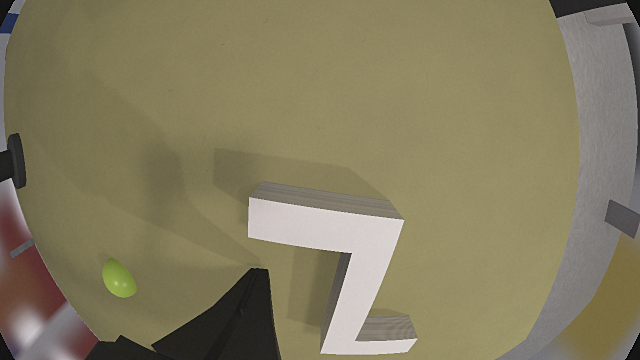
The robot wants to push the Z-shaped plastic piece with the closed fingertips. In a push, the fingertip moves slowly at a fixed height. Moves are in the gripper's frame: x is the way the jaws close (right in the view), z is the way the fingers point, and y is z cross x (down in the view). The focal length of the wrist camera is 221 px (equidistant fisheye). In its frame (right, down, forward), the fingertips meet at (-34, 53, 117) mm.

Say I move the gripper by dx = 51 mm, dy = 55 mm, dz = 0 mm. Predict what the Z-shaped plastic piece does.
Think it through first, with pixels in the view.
The push goes from (260, 271) to (345, 328).
In the view, it goes mostly right.
The center of mass is at (351, 291). Projected to the push's height, it's at (350, 284).
The push's line passes below the center of mass.
Pushing right, below the center of mass, turns it counterclockwise.
Answer: It slides, and turns counterclockwise by about 15° (seen from above).
